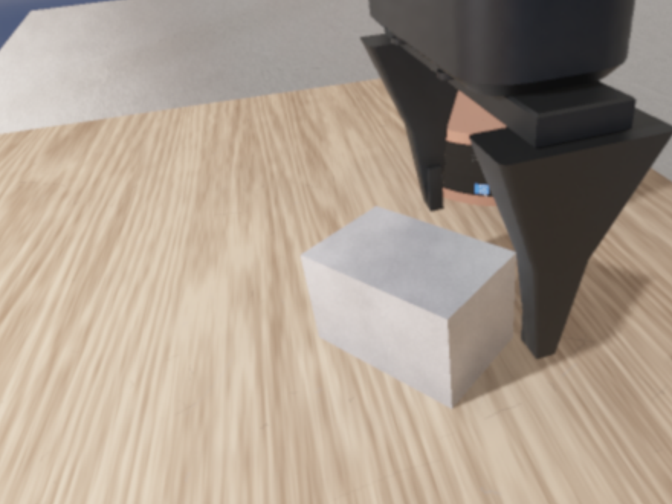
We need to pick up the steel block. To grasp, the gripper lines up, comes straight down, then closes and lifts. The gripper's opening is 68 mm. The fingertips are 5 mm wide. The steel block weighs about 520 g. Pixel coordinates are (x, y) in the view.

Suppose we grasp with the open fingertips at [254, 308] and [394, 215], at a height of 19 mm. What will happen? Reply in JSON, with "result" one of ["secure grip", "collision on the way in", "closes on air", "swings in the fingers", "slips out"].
{"result": "closes on air"}
